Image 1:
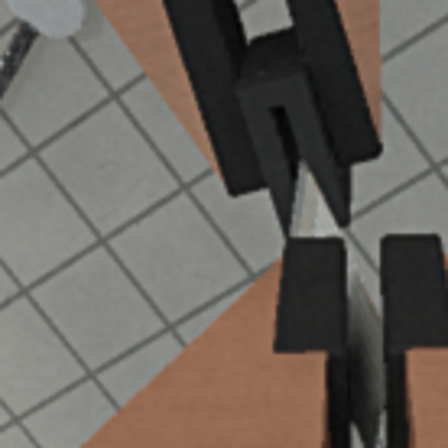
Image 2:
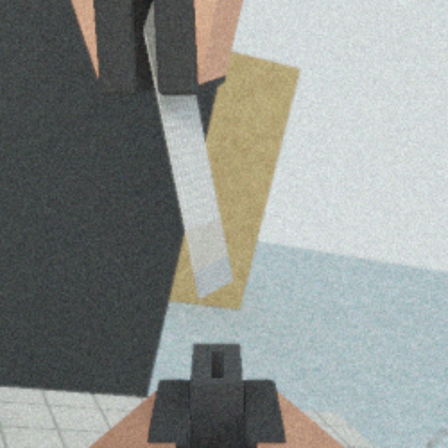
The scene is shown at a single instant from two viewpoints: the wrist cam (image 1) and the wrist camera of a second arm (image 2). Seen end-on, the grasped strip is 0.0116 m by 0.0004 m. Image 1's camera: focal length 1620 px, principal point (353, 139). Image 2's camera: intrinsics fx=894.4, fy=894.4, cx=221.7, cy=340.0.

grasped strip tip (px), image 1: (295, 211)
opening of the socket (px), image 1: (294, 159)
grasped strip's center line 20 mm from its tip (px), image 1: (331, 291)
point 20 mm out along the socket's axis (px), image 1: (284, 224)
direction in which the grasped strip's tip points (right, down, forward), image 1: [-0.21, -0.34, 0.92]
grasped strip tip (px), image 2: (216, 289)
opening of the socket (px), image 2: (216, 362)
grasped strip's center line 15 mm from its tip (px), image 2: (196, 191)
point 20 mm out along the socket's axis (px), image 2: (216, 234)
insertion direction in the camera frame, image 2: [0.00, 0.95, 0.31]
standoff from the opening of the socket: 11 mm
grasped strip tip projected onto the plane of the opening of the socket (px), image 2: (216, 358)
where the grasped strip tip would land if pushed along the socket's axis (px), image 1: (299, 176)
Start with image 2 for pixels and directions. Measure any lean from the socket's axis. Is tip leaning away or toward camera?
toward
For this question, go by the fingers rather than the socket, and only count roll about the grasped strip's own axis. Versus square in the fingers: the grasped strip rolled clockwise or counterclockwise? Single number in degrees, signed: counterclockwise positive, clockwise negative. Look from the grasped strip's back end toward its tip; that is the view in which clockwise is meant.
-10
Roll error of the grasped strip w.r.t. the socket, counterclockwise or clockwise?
clockwise
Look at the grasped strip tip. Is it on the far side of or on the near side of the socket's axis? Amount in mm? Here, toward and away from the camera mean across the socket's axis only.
far side, 2 mm
